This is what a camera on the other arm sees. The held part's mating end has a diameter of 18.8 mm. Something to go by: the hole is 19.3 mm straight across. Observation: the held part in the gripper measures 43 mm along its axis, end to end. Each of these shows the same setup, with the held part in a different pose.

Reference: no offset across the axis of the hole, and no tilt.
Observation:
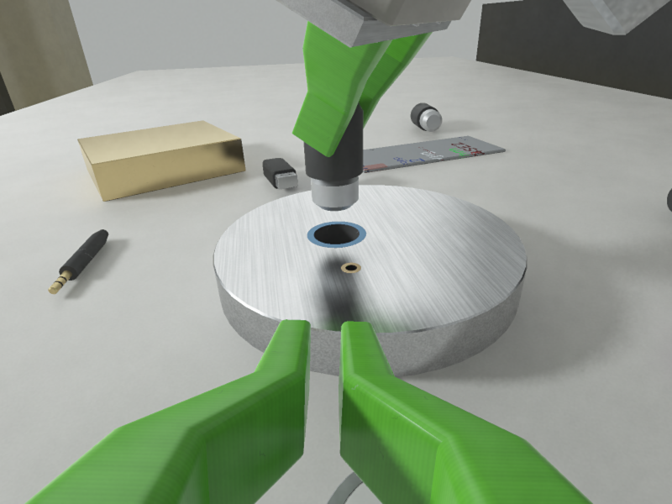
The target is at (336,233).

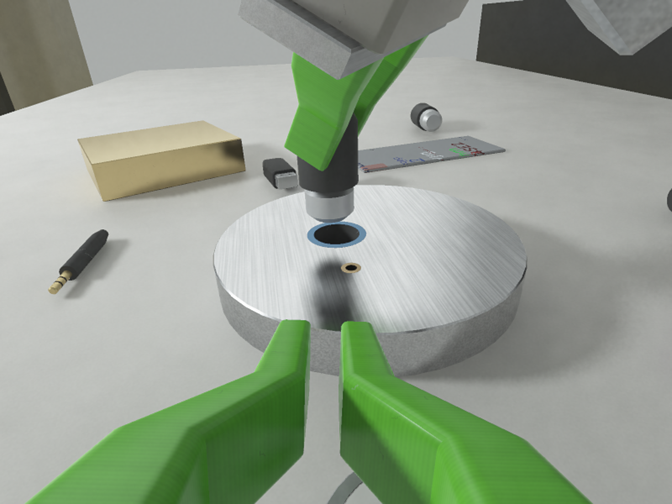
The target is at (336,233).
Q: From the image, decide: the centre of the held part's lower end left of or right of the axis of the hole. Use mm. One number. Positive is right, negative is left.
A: -2.2
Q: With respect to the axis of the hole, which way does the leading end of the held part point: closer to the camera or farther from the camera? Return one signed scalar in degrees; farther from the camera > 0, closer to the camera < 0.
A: 1
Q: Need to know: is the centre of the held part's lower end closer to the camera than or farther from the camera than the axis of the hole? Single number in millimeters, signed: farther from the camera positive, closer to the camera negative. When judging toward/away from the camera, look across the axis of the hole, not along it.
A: -6.6
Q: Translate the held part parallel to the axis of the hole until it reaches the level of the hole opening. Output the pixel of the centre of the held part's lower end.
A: (331,241)

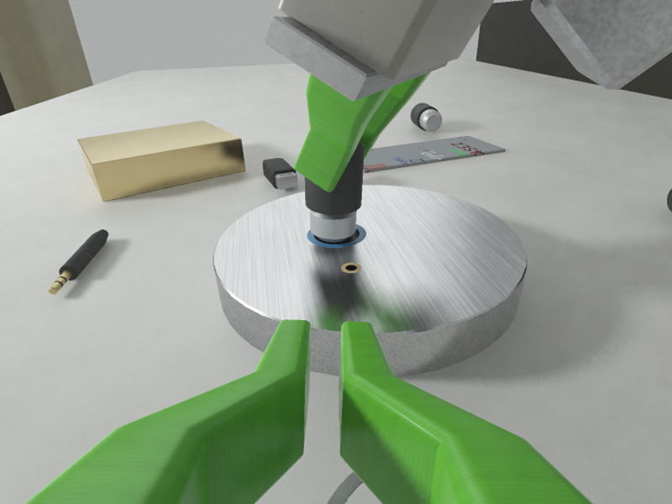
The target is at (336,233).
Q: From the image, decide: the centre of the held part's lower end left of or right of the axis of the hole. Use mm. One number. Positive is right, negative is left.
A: -1.5
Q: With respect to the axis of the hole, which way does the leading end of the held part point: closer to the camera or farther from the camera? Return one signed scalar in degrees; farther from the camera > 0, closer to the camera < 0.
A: 1
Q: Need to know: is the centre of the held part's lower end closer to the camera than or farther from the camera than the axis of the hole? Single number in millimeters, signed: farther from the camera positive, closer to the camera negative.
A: -2.7
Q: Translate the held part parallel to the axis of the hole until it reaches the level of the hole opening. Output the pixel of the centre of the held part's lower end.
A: (333,236)

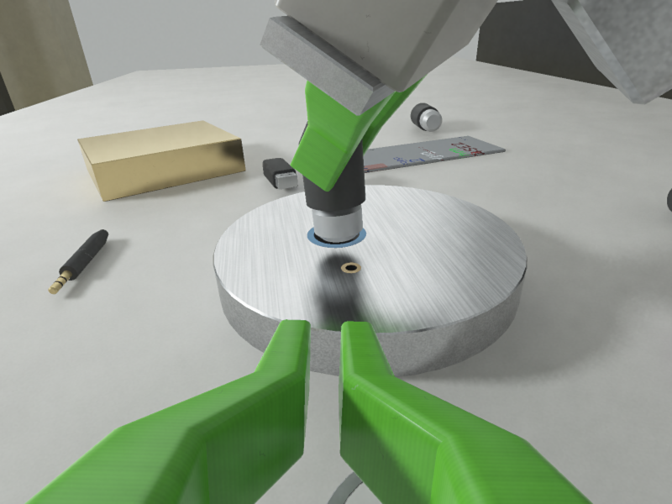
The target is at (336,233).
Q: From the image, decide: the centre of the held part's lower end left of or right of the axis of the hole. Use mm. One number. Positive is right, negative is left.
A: 1.0
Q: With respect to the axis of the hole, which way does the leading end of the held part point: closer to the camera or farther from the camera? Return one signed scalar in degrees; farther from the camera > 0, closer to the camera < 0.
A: -4
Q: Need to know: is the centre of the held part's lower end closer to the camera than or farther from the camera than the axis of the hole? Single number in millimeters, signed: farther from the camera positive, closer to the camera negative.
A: -12.6
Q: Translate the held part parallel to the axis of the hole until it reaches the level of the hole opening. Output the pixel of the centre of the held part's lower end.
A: (339,248)

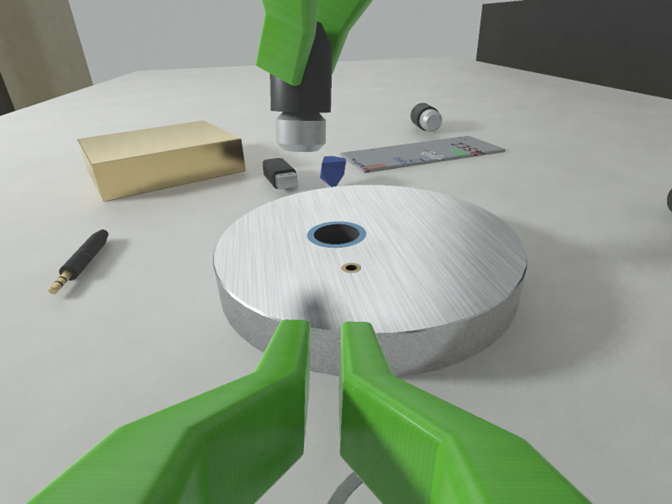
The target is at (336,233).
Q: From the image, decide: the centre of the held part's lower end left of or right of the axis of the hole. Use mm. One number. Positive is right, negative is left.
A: -12.4
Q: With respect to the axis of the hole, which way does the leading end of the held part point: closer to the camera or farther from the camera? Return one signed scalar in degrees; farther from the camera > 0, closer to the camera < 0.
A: -9
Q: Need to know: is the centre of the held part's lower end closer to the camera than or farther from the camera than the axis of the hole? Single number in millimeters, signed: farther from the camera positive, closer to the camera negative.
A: 2.8
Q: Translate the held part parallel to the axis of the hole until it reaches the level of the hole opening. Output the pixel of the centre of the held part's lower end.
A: (307,232)

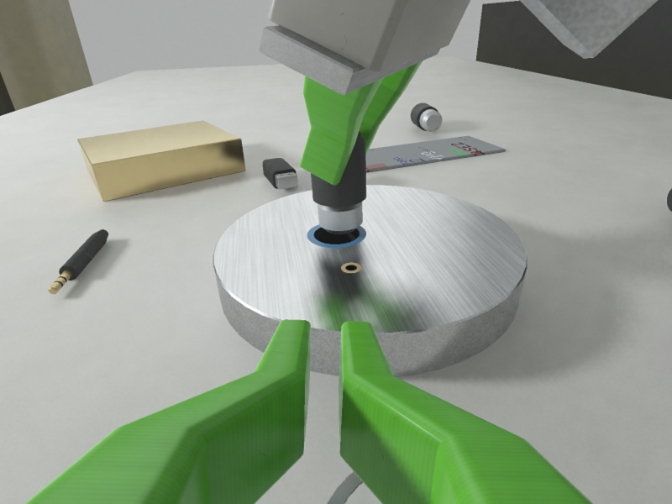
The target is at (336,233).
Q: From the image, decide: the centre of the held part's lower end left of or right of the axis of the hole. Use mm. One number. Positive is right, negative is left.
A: 2.0
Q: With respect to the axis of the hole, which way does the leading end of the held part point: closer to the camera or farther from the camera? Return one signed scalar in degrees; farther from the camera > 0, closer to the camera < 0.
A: -1
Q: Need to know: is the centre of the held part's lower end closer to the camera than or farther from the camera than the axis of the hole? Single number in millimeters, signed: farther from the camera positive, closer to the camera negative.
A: 5.2
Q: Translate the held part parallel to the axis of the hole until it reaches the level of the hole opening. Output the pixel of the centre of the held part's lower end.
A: (341,228)

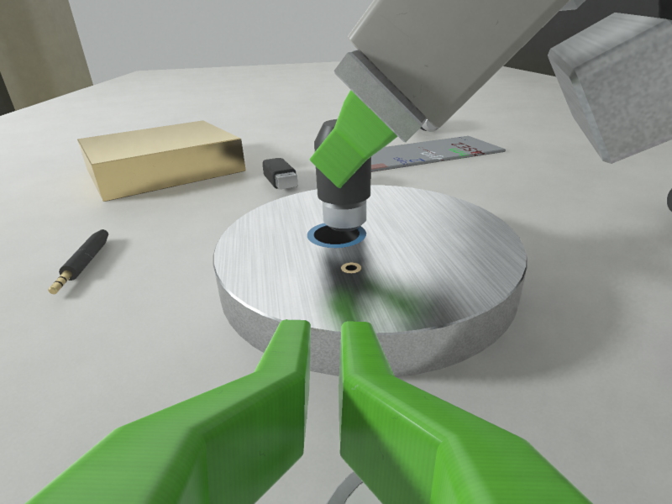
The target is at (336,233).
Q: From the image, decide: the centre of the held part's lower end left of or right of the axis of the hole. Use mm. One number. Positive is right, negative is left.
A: 3.7
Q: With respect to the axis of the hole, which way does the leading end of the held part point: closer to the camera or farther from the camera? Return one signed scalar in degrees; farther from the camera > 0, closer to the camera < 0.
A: 0
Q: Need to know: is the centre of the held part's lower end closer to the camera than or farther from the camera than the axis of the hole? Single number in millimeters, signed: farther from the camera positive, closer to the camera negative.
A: 7.1
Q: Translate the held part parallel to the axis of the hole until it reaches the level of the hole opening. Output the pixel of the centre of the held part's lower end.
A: (345,226)

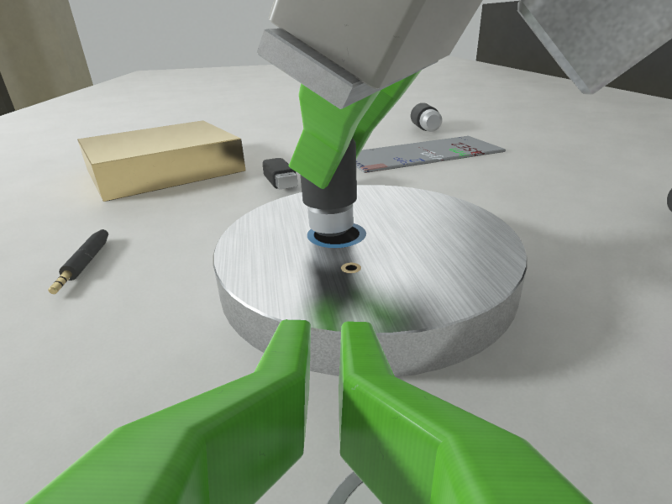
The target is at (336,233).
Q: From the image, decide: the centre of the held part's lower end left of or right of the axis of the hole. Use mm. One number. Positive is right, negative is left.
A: -2.1
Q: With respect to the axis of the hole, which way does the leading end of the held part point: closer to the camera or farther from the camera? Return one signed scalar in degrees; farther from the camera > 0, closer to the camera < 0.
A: 0
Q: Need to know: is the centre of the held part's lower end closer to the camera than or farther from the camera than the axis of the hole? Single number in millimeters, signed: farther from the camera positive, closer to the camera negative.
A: 2.9
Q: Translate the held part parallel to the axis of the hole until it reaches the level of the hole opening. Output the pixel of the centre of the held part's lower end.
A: (331,230)
